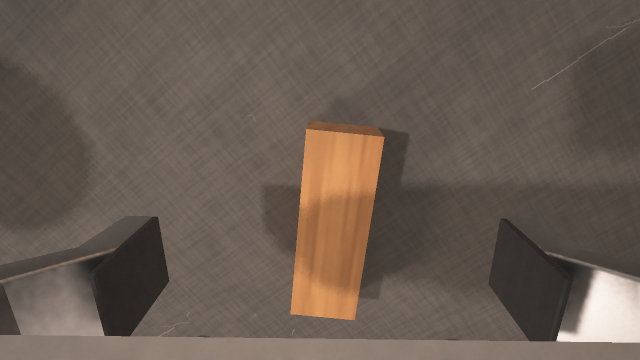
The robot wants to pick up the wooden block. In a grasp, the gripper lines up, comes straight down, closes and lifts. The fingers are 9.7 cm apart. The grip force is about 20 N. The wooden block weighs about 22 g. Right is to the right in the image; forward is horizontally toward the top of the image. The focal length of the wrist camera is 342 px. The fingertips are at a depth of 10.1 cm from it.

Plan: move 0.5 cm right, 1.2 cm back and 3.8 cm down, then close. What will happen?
It's held firmly, and lifts cleanly.

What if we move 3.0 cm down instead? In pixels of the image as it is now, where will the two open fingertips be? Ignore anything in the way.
[199, 208] and [456, 209]
